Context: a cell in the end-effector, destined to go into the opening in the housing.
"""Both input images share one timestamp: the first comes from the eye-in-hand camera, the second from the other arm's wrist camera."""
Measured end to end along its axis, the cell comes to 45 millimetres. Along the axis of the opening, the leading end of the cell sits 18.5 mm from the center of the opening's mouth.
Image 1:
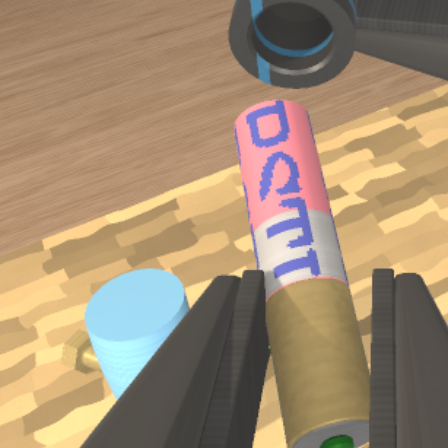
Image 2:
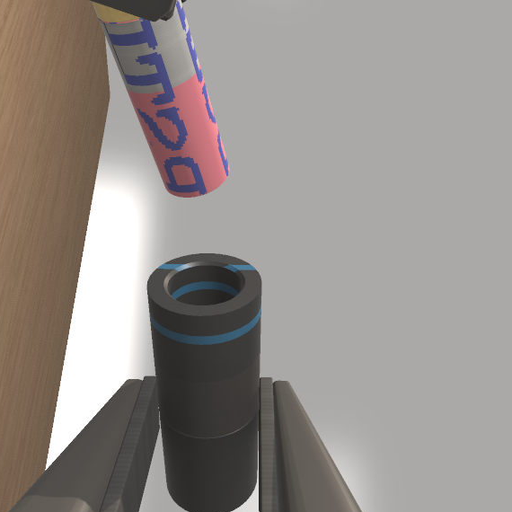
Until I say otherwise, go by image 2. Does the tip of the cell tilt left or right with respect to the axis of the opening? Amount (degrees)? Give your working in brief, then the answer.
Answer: Tip at (197, 178)
20 mm back along its center line: (156, 58)
If it were straight, that would be at (192, 44)
The difference has a component of 35.2 px left
At about 7.42 px/mm, that's 35.2 / 7.42 = 4.7 mm
Its rear end leans asin(4.7 / 20) = 14° that way, so its tip points right
=> 14° right
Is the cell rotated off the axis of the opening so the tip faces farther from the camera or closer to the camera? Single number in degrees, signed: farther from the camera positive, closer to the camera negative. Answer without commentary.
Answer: 12
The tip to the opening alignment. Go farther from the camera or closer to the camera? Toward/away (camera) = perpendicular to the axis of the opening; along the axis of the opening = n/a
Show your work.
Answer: Image 2: tip at (197, 178), opening at (204, 281)
Image 1: tip at (271, 121), opening at (292, 39)
Let g be the gap along the axis, d the offset away from image 2's camera, and s the offset to the right in image 2
s ≈ -0.5 mm
In image 2 it looks 16.3 mm out along the axis: 0.84 g + 0.54 d = 16.3
In image 1 it looks -1.4 mm across the axis (right is positive): -0.96 d - 0.27 s = -1.4
Solving: g = 18.4 mm, d = 1.6 mm
=> closer
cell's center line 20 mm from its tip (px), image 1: (296, 247)
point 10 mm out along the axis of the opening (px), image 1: (286, 79)
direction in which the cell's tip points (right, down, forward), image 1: [-0.24, -0.73, 0.63]
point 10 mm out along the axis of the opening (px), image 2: (202, 230)
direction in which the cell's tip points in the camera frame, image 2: [0.19, 0.70, 0.69]
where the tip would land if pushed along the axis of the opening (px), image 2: (201, 277)
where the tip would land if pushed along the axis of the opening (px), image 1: (282, 43)
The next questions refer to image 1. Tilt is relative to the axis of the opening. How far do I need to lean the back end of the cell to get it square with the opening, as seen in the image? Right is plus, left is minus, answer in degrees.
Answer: -15°
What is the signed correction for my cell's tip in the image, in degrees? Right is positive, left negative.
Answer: 15°
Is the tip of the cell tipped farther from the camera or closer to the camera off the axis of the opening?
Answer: closer
